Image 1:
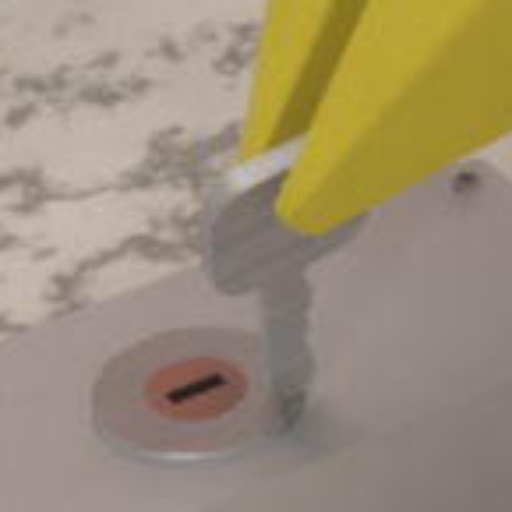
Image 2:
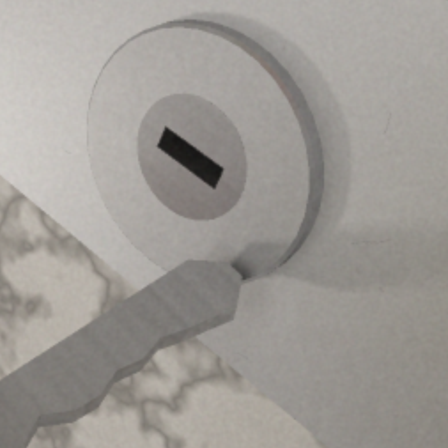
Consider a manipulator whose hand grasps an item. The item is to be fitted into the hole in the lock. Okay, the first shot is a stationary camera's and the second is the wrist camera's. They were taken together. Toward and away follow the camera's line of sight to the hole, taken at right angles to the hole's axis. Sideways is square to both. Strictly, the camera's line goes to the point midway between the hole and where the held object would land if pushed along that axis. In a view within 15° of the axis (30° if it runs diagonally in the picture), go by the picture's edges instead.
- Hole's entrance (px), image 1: x=196, y=388
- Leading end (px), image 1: x=291, y=389
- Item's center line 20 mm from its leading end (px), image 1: x=288, y=300
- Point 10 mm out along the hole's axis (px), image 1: x=189, y=325
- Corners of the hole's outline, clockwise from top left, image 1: x=164, y=394, x=217, y=372, x=227, y=383, x=174, y=405
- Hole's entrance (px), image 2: x=190, y=157
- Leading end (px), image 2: x=232, y=275
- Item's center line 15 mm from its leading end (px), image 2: x=117, y=352
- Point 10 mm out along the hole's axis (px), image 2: x=131, y=184
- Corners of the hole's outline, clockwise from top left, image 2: x=165, y=125, x=224, y=168, x=215, y=189, x=156, y=146
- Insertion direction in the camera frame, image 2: [0.63, -0.19, 0.75]
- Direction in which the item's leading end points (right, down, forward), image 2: [0.78, -0.38, 0.50]
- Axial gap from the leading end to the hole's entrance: 0.6 mm
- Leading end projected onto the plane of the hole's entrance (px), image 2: x=236, y=273
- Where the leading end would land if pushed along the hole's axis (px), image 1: x=292, y=392

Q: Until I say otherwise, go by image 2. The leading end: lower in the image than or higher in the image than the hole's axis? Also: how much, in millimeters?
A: 12.2 mm lower

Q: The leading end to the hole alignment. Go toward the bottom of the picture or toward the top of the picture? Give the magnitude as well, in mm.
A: 12.2 mm up

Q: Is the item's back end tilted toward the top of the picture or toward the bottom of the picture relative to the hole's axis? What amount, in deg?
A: 3 degrees down

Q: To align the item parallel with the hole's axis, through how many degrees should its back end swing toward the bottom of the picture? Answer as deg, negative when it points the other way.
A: -3

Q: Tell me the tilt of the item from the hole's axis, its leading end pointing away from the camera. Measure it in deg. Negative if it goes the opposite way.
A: -20
